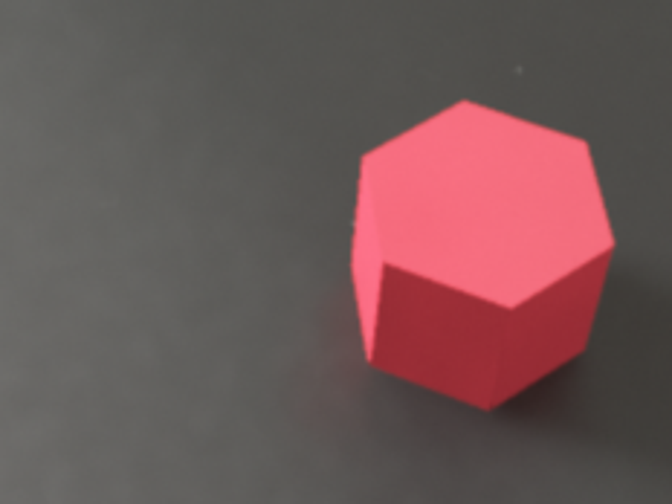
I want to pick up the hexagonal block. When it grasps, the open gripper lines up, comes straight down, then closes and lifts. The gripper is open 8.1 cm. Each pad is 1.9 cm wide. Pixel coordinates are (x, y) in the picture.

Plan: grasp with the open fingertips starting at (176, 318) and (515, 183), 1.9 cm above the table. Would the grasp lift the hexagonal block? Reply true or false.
false
